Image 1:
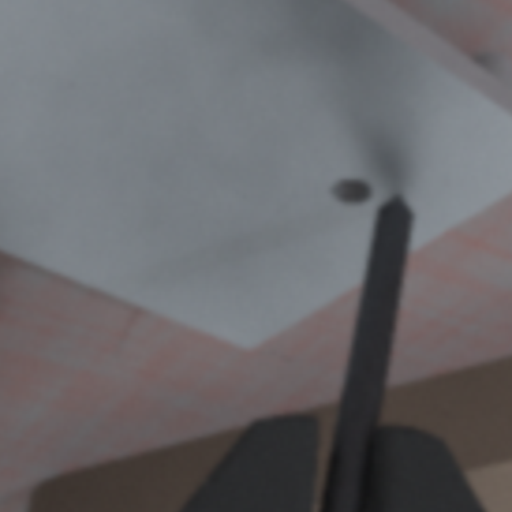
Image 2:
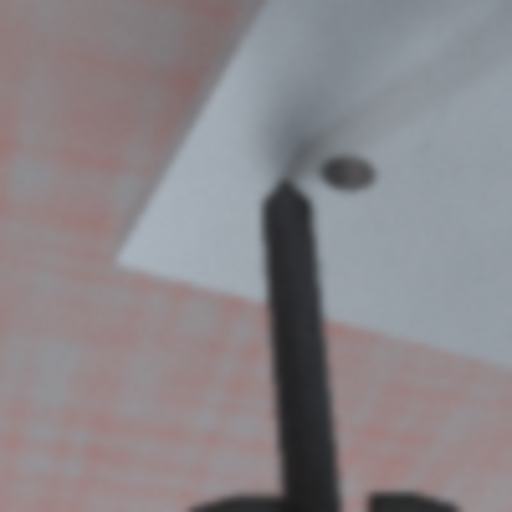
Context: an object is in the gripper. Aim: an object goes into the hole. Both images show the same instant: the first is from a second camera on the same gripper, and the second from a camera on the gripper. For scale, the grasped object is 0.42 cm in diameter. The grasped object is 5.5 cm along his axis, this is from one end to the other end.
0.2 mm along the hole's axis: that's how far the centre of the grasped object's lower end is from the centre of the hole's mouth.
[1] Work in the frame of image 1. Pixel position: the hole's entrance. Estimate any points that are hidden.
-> (351, 191)
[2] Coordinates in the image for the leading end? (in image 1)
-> (398, 196)
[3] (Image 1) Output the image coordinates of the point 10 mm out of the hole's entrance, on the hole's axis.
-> (348, 267)
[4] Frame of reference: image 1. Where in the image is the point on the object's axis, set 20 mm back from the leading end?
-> (370, 352)
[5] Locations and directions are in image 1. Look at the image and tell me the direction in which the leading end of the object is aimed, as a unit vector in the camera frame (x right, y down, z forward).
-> [0.10, -0.82, 0.56]
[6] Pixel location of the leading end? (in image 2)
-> (284, 182)
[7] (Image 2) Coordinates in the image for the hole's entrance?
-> (348, 174)
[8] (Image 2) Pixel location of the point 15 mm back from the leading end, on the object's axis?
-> (298, 340)
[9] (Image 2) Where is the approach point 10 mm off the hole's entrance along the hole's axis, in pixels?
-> (343, 278)
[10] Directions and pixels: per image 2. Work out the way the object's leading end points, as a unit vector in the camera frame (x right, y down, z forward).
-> [-0.15, -0.83, 0.54]
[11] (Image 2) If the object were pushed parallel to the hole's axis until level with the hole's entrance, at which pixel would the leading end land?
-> (284, 180)
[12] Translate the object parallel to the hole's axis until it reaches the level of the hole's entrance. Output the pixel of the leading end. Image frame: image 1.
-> (398, 195)
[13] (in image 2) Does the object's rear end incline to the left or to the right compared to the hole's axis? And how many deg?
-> 7 degrees right
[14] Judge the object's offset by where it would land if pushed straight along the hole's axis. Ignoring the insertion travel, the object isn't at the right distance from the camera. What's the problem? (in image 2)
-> It's too far from the camera.
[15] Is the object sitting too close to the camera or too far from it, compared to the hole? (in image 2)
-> Too far
